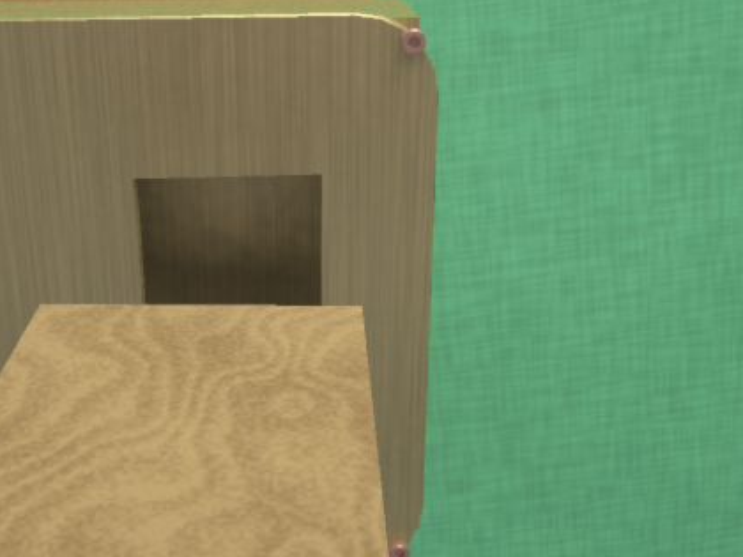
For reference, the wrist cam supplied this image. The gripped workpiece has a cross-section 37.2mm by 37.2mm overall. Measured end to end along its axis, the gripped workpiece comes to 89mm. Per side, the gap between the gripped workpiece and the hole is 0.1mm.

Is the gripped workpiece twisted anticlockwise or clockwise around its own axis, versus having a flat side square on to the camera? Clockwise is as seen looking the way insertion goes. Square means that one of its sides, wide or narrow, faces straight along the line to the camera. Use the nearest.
anticlockwise
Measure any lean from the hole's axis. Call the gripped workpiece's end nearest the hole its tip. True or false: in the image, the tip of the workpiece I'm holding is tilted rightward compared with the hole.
True
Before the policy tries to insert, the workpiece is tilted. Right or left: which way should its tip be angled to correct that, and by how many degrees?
Left, 3 degrees
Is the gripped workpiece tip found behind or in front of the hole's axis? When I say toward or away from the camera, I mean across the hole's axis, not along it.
in front
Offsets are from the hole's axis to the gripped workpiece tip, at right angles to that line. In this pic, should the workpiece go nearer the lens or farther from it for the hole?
Farther
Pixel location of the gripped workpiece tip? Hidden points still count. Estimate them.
(206, 435)
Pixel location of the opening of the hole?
(230, 261)
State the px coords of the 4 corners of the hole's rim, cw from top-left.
(133, 179), (321, 174), (321, 339), (144, 345)
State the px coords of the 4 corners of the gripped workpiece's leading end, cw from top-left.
(54, 308), (351, 310), (345, 551), (75, 550)
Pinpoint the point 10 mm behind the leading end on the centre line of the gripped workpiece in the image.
(197, 490)
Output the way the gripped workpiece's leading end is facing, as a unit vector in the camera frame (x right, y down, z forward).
[0.00, -0.31, 0.95]
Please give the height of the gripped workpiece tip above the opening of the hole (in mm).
76.8
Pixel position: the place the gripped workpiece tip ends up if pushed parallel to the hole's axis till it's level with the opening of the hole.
(226, 200)
